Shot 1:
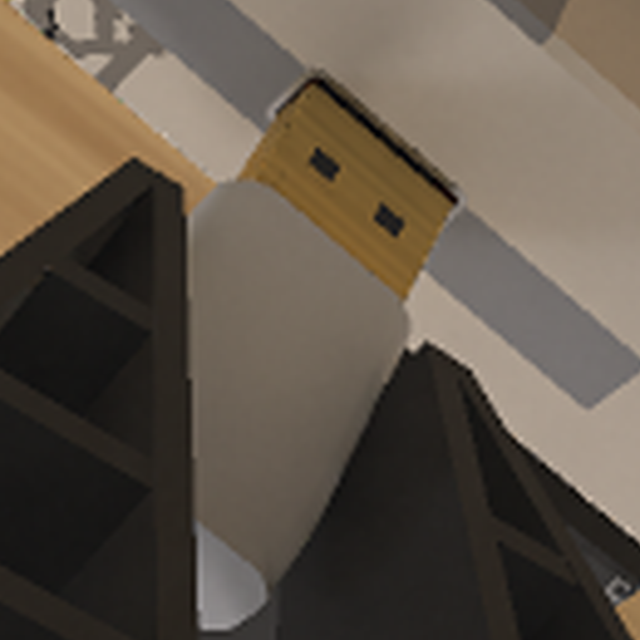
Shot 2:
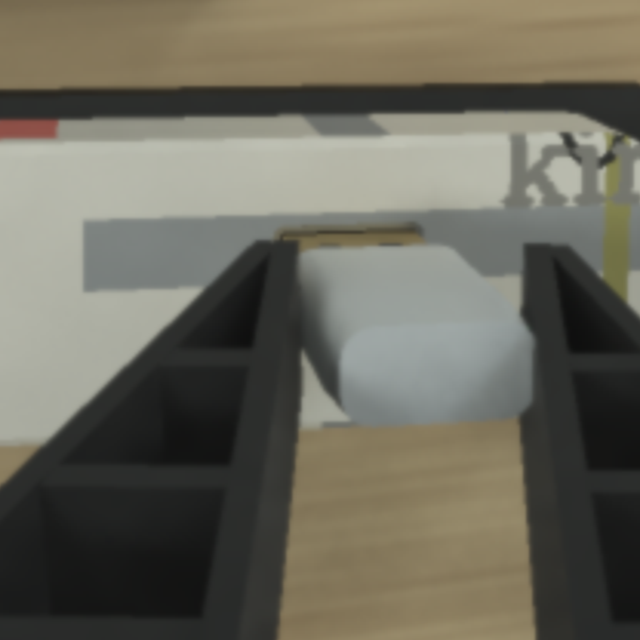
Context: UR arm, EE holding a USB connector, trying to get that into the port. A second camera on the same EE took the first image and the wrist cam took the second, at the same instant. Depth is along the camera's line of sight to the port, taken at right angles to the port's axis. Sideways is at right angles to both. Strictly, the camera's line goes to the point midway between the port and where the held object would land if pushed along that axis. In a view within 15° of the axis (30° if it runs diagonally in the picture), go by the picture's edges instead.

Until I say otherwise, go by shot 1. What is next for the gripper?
It's lined up and straight, so push it straight in.
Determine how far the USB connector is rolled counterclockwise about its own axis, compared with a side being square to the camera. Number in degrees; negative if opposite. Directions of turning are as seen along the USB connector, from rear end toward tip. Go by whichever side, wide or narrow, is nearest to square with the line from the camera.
-15
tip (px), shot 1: (363,161)
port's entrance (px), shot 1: (366,157)
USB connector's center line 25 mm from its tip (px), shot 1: (223,408)
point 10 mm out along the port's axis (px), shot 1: (316,246)
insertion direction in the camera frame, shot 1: [0.35, -0.49, 0.80]
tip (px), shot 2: (349,258)
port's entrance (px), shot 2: (348,257)
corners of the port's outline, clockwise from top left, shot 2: (279,232), (417,228), (416,281), (279,286)
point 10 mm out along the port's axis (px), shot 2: (369,283)
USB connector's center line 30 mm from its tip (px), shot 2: (421,350)
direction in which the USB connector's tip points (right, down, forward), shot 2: [-0.21, -0.10, 0.97]
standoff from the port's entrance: 0.5 mm
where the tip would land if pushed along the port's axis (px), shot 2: (348,256)
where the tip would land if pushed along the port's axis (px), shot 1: (366,157)
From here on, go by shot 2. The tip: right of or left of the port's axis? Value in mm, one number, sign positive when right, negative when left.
0.0
